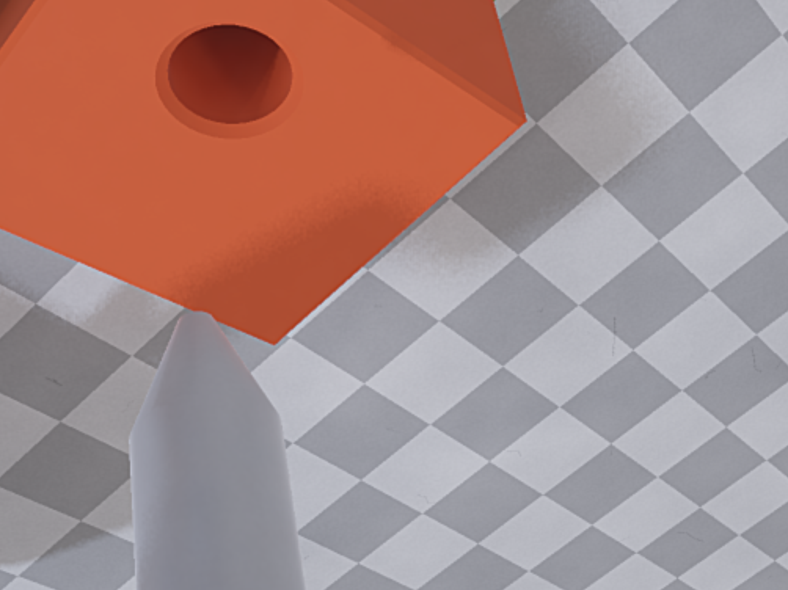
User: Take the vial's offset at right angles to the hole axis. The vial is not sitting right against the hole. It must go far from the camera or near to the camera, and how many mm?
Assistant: Near to the camera, by 2 mm.

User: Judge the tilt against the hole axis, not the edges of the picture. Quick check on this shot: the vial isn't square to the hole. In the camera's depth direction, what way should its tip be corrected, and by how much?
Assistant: Away from the camera, 6°

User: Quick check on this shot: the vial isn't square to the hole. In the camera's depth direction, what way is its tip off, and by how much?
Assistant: Toward the camera, 6°

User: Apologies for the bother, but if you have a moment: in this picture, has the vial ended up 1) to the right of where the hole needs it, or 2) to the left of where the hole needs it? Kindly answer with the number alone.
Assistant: 2

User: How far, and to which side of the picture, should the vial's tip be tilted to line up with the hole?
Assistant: 7° to the right

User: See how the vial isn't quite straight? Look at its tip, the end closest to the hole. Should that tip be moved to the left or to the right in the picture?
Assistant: Right

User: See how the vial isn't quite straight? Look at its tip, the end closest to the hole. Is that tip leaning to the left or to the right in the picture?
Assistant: Left
